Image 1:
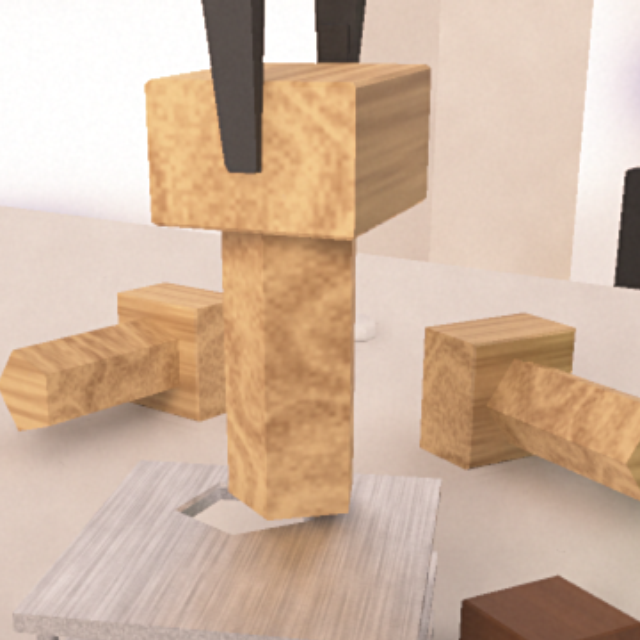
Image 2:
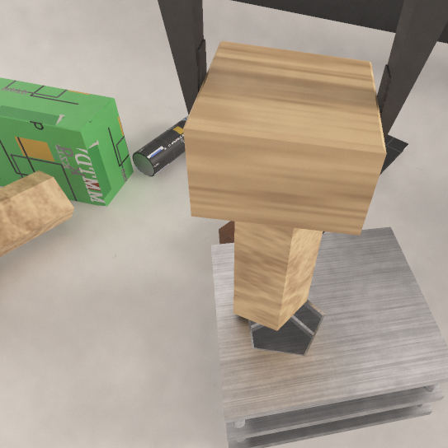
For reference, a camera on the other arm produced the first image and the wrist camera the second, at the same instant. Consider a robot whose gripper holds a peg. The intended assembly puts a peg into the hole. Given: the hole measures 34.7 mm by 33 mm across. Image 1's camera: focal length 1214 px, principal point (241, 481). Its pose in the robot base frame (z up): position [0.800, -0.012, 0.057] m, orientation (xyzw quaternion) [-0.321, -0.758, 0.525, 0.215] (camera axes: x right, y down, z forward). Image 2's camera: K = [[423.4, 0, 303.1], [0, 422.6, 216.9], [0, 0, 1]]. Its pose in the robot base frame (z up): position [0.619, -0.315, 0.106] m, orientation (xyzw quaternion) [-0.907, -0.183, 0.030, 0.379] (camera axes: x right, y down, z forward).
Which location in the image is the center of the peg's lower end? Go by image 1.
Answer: (295, 494)
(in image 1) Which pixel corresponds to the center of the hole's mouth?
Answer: (248, 506)
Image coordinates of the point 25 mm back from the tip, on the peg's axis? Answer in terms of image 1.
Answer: (295, 404)
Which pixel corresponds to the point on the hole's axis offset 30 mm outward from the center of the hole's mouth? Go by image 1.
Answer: (247, 396)
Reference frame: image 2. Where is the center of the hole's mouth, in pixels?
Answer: (283, 319)
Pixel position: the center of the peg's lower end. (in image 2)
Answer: (268, 296)
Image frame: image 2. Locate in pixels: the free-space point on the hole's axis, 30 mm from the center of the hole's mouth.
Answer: (287, 280)
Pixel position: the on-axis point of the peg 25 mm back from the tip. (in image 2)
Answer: (272, 263)
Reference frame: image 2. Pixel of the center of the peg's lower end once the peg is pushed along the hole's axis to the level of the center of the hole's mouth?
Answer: (268, 299)
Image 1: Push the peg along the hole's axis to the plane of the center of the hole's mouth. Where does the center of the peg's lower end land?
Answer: (295, 501)
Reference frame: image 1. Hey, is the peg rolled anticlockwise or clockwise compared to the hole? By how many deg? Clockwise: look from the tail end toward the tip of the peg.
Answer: 14° clockwise
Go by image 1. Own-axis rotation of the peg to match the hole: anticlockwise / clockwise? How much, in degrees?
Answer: 14° anticlockwise
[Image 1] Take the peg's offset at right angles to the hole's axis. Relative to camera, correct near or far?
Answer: Near
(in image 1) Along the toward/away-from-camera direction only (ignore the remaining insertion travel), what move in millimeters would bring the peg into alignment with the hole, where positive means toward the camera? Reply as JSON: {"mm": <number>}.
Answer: {"mm": 3.0}
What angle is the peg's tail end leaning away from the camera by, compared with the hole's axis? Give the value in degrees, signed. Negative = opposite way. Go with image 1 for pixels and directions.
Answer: -2
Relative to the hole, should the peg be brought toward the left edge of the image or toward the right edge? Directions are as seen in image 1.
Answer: It should be brought toward the left edge.
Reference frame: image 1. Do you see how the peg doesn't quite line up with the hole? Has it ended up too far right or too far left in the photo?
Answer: It's ended up too far right.
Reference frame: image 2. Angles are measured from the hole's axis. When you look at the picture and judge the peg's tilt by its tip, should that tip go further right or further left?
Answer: The tip should go further right.
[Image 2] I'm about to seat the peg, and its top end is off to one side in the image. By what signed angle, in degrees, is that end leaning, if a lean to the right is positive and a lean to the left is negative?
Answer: 2°
